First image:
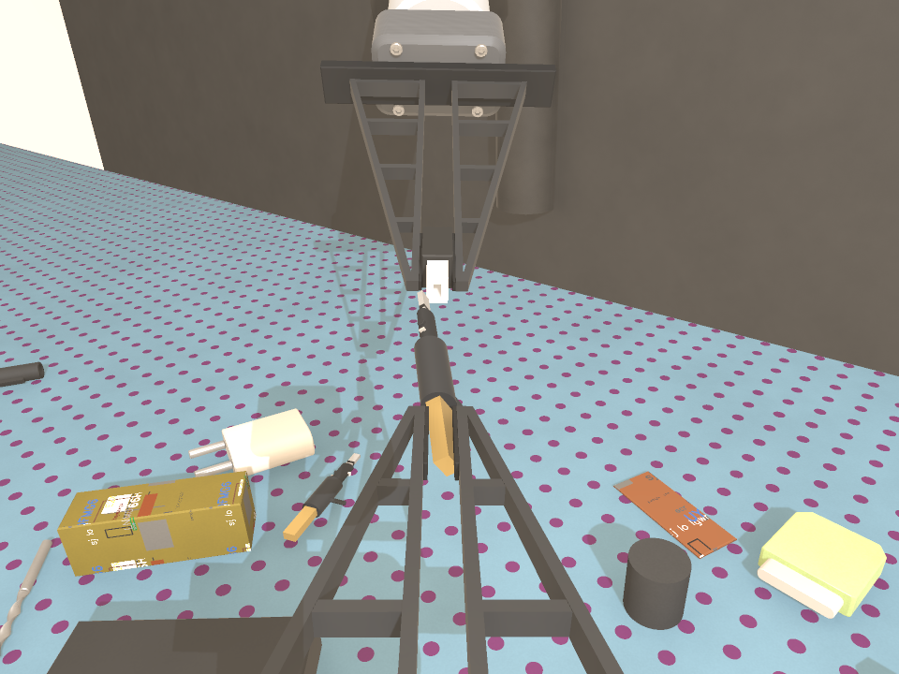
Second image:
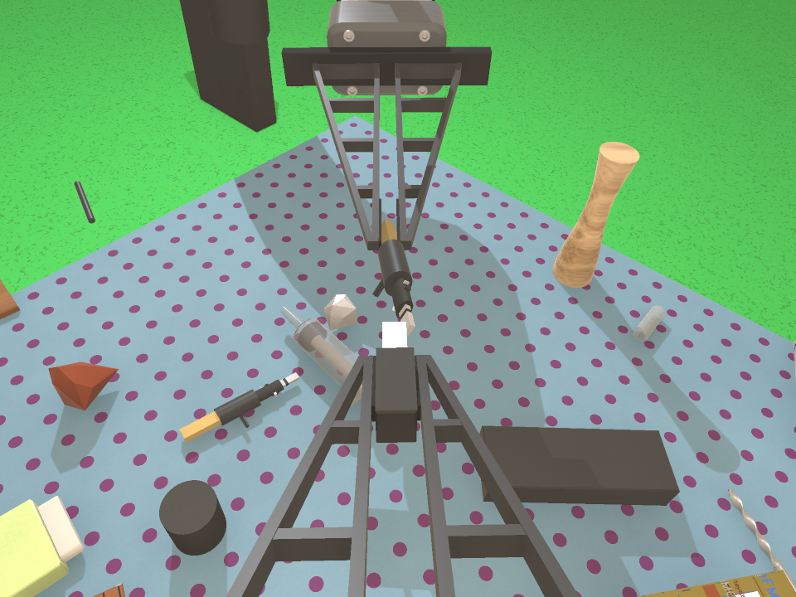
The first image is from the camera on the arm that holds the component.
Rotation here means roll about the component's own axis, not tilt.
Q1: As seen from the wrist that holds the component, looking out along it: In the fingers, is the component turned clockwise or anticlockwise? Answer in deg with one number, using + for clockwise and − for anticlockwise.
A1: -30
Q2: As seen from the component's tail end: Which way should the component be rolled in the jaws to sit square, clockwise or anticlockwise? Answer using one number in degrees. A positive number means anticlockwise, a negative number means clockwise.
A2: -30
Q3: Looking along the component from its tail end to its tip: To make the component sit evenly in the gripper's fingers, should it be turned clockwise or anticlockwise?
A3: clockwise
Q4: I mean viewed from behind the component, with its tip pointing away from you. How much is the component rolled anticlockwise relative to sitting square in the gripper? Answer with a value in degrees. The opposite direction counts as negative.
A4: 30
